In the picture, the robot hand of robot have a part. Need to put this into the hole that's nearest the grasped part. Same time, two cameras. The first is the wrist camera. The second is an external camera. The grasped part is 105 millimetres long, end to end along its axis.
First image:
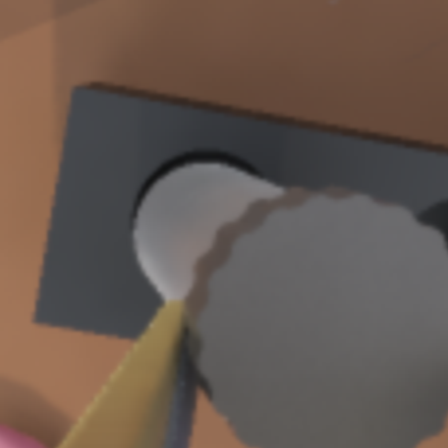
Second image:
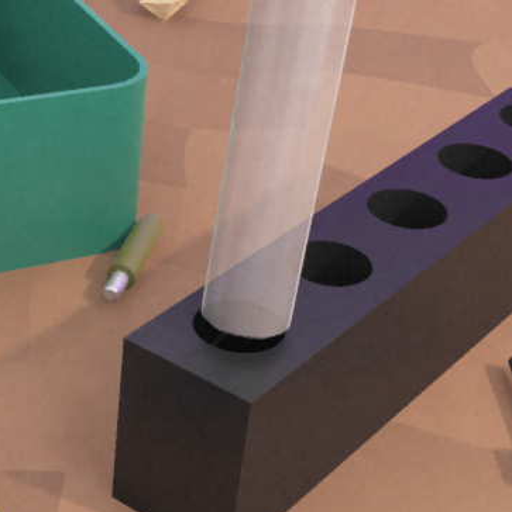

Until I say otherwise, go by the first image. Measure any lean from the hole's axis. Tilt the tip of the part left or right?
Right

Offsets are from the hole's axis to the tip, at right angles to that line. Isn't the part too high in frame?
No

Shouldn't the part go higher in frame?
Yes
